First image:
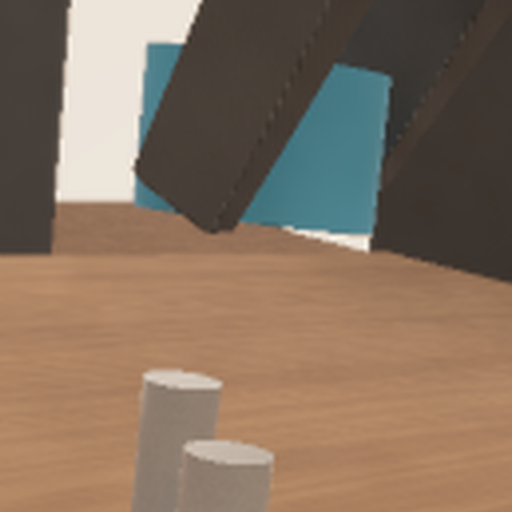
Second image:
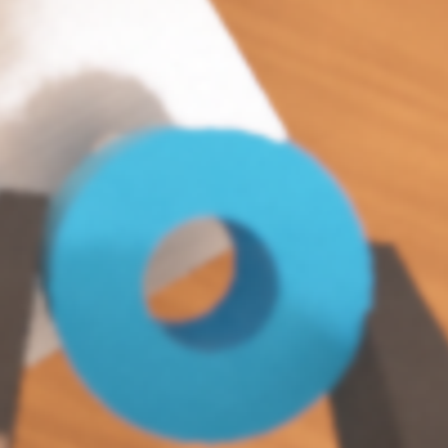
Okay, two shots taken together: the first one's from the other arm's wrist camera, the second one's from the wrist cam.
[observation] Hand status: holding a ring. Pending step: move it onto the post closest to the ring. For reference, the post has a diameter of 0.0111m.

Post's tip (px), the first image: (182, 380)
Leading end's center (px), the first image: (253, 220)
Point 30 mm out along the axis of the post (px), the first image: (204, 164)
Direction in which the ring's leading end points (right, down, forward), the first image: [-0.13, 0.96, 0.24]
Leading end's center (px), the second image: (176, 262)
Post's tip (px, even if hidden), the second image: (135, 190)
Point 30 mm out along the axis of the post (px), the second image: (150, 214)
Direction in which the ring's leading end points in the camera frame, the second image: [-0.07, -0.06, 1.00]
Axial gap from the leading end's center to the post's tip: 23 mm
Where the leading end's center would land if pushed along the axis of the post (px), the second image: (160, 236)
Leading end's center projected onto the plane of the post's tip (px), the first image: (235, 385)

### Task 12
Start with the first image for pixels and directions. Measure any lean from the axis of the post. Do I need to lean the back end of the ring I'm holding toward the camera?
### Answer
Yes.

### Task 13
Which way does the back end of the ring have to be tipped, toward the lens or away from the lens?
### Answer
Toward the lens

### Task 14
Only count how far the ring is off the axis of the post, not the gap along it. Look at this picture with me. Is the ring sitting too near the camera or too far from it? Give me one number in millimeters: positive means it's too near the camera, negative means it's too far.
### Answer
-1 mm

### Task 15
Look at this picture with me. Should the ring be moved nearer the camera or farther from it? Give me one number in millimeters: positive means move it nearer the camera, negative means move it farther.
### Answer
+1 mm
